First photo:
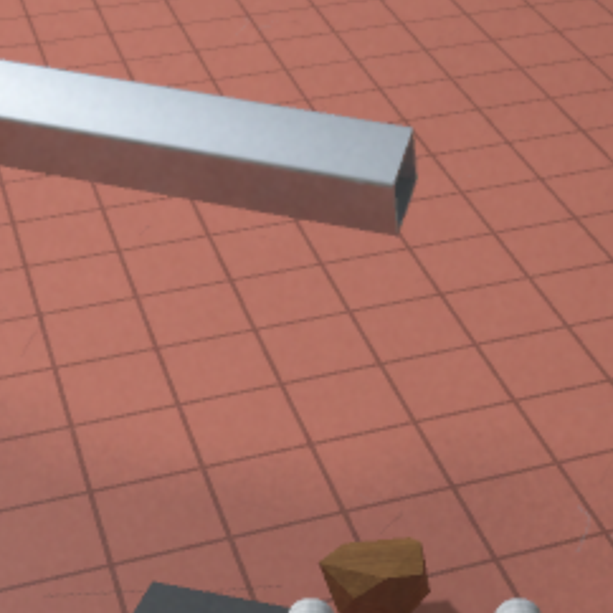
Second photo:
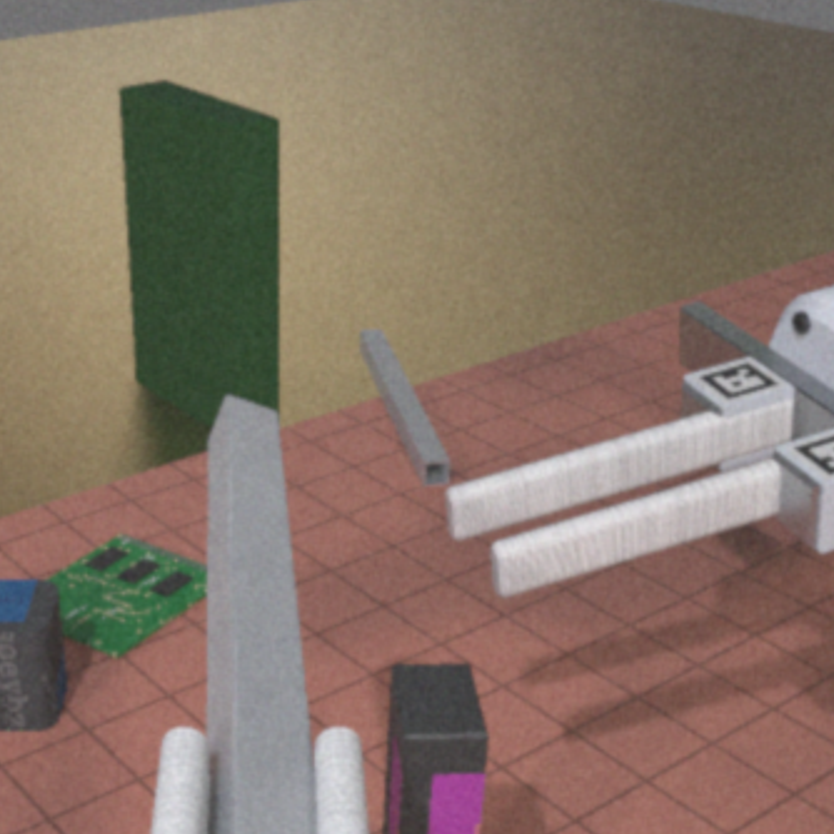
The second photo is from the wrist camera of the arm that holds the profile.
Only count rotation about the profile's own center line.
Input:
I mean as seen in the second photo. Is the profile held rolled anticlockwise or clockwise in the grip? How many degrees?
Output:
21° clockwise
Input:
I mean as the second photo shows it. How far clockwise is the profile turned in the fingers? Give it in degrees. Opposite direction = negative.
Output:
21
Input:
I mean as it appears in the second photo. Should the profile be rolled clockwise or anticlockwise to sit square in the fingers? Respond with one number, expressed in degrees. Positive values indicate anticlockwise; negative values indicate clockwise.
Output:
21
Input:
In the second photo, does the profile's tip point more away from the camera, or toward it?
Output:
Away
